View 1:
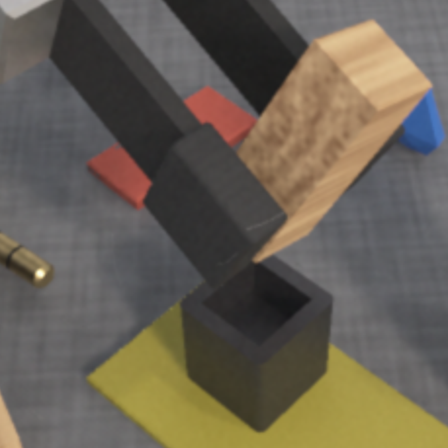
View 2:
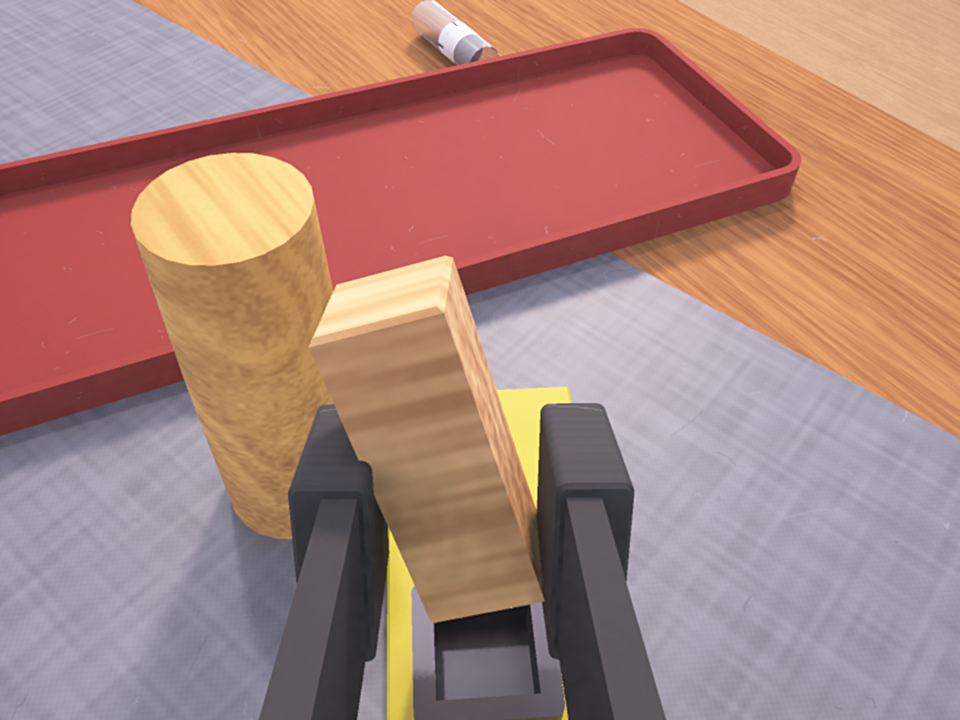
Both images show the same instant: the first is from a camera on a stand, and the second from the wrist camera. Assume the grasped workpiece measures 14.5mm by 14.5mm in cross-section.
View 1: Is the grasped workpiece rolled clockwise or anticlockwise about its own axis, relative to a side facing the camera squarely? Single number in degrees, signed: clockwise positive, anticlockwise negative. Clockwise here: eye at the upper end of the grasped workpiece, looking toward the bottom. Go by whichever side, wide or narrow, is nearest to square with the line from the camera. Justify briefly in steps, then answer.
Across its bottom, its midline runs from [231, 192] to [278, 247]
Square to the camera, that would run from [225, 197] to [284, 242]
So it's rolled about 18° clockwise
So: +18
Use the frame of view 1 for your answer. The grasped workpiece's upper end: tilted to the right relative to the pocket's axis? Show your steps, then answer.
Bottom at [254, 219]
30 mm back along its center line: [338, 110]
If it were straight, that would be at [253, 90]
The difference has a component of 84.9 px to the right
At about 6.4 px/mm, that's 84.9 / 6.4 = 13.3 mm
Its upper end leans asin(13.3 / 30) = 26° that way, so its bottom points to the left
So: yes
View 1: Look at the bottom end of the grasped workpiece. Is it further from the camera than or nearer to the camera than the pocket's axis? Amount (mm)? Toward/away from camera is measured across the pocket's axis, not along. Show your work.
View 1: bottom at [254, 219], pocket at [256, 301]
View 2: bottom at [489, 574], pocket at [484, 645]
Let g be the gap along the axis, d the offset away from view 1's camera, and s the offset to the right in view 1
s ≈ -0.3 mm
In view 1 it looks 14.5 mm out along the axis: 0.61 g + 0.79 d = 14.5
In view 2 it looks 8.9 mm out along the axis: 0.38 g - 0.7 d + 0.6 s = 8.9
Solving: g = 23.8 mm, d = 0.0 mm
So: 0.0 mm
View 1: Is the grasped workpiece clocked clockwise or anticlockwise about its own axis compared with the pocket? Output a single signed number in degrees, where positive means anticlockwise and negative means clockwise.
-3
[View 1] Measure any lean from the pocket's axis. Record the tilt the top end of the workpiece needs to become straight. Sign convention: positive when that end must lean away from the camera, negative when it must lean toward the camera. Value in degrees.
2°
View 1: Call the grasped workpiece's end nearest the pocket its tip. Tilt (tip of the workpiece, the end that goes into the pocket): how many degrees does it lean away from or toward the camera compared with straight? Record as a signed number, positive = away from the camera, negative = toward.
2°
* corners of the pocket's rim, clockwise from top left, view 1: [200, 303], [254, 258], [312, 299], [259, 346]
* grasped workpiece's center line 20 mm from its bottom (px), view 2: [443, 452]
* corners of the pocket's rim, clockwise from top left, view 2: [432, 601], [529, 595], [540, 693], [436, 700]
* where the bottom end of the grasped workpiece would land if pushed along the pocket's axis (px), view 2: [486, 646]
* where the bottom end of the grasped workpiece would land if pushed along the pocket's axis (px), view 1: [255, 301]
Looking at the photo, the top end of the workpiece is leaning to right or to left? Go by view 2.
left
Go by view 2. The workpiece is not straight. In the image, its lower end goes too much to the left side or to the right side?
right
